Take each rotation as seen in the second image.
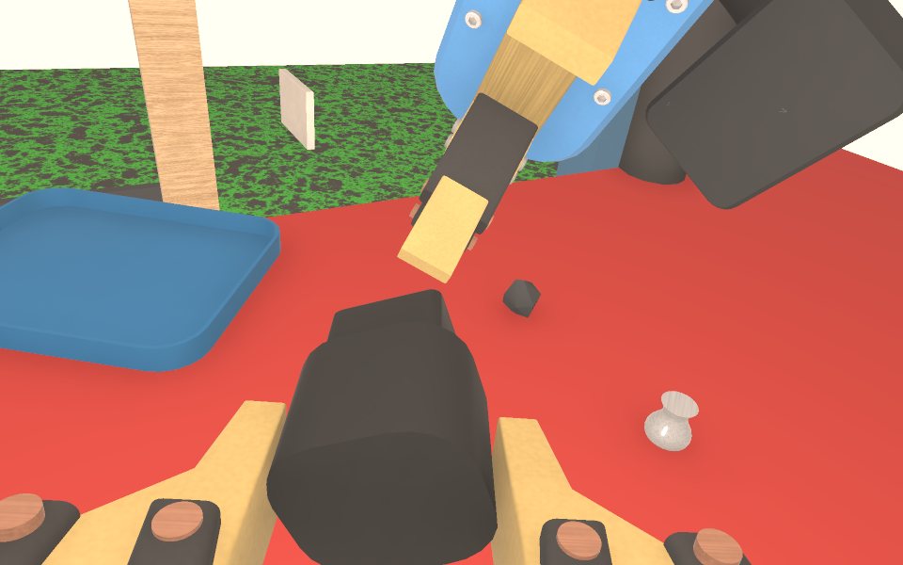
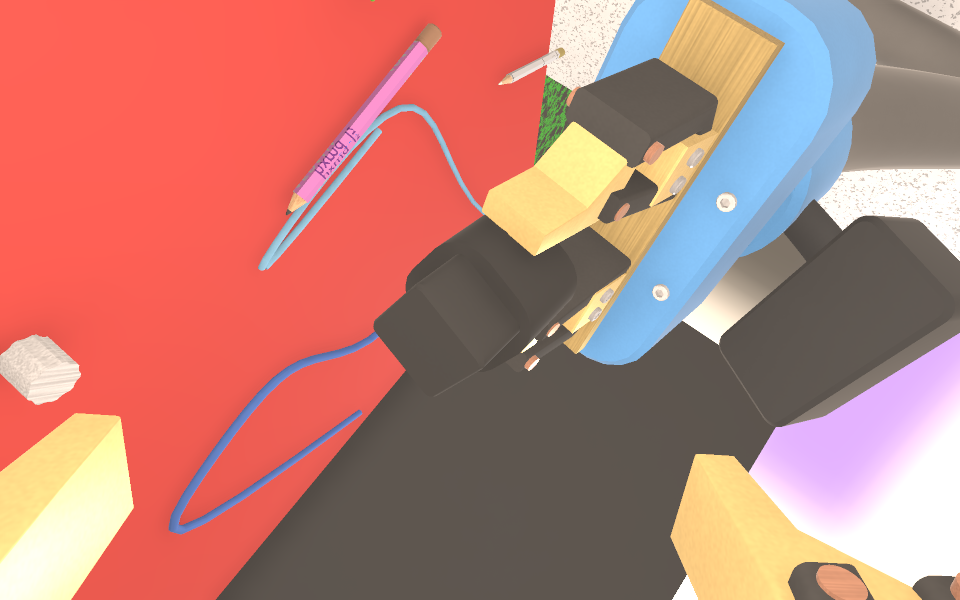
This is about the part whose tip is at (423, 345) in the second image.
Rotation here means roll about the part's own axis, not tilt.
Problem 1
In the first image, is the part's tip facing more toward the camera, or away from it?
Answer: Away
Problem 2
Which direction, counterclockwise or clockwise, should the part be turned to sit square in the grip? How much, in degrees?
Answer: Counterclockwise, 21.8°
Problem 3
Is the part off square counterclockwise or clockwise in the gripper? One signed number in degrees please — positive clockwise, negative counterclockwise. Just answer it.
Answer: 21.8
